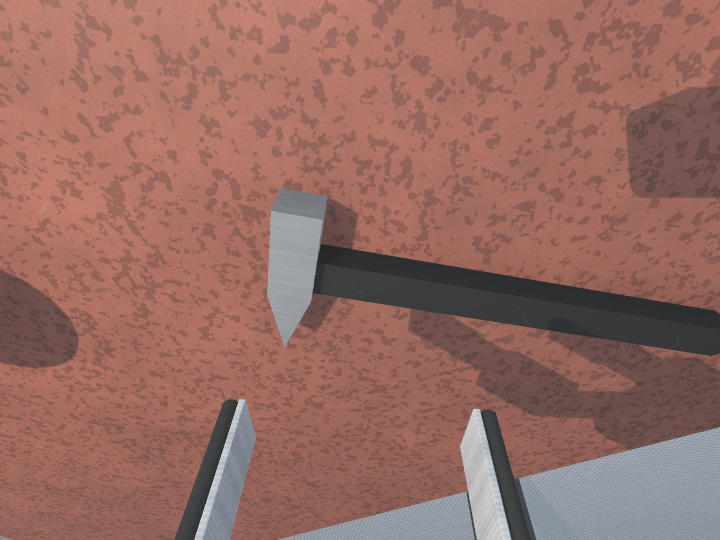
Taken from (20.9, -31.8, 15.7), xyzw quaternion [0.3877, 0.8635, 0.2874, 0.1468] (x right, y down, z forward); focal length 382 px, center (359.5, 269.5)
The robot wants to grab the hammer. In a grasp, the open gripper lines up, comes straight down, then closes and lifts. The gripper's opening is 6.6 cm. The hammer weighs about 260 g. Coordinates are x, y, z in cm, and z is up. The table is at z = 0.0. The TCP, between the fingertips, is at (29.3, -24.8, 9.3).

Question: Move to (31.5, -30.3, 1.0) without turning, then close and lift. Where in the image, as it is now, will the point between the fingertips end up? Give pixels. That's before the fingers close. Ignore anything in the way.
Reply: (240, 226)

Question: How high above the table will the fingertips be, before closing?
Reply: 1.0 cm

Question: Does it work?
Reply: No.

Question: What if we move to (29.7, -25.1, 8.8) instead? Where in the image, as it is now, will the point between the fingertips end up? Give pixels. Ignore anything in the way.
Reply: (344, 411)

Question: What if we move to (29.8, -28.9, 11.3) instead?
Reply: (207, 446)
